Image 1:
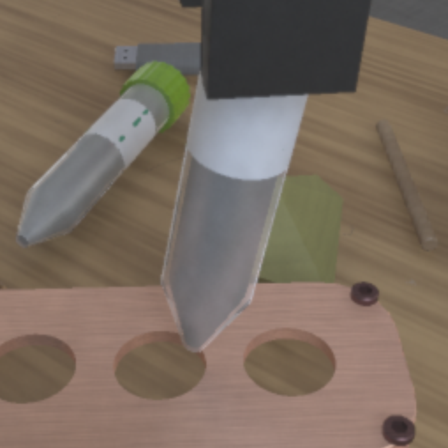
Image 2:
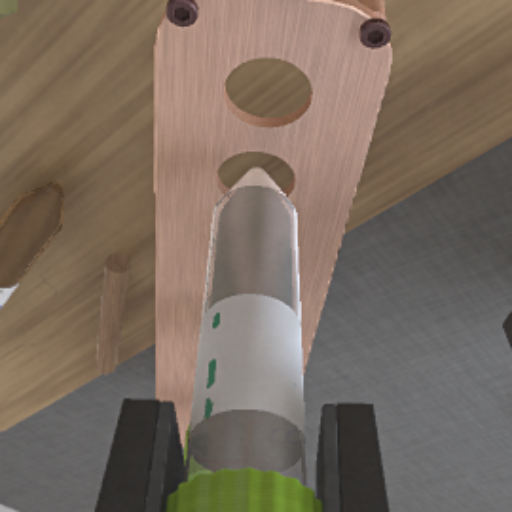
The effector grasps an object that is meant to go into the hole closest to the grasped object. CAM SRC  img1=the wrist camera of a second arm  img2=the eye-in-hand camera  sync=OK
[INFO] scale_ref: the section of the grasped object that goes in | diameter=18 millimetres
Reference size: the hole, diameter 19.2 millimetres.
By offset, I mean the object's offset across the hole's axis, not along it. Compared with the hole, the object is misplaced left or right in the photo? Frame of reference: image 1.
Right
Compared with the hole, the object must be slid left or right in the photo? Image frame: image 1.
Left
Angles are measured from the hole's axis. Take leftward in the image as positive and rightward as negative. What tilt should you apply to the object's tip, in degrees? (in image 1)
-10°
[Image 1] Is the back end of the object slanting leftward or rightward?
It slants rightward.
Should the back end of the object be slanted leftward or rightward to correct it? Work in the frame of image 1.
It should be slanted leftward.
